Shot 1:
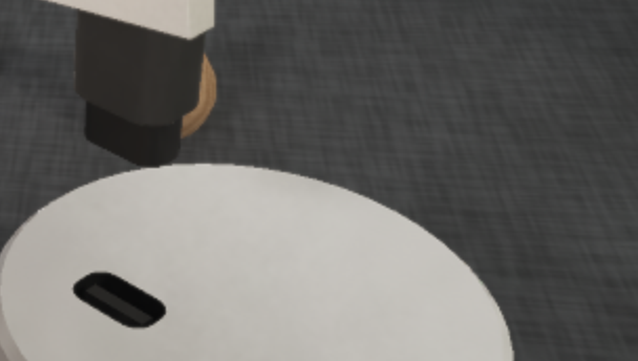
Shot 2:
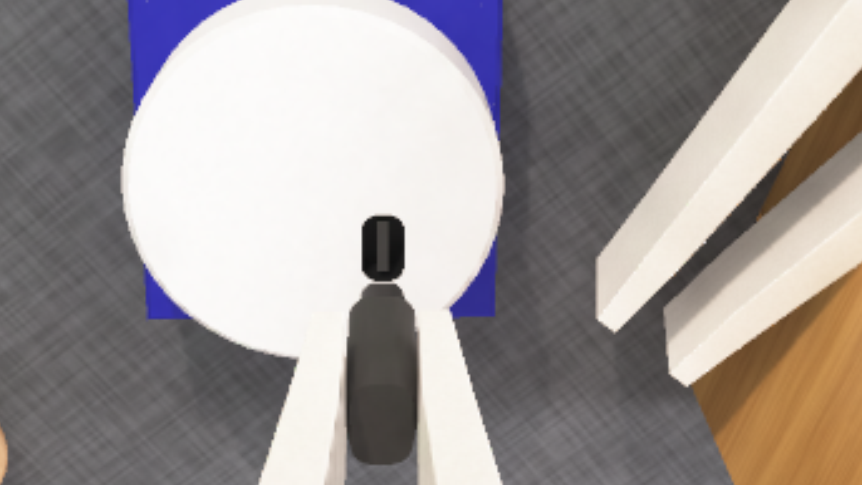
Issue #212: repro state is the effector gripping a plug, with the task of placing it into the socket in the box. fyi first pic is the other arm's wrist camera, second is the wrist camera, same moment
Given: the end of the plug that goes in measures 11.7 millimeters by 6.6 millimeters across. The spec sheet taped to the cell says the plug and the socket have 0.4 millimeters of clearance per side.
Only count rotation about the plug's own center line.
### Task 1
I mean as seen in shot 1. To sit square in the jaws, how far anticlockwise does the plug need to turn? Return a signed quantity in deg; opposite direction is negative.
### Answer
0

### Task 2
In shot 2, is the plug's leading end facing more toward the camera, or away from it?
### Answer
away

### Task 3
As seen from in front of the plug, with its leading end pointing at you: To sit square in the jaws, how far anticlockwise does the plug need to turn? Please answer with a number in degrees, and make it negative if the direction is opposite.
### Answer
0
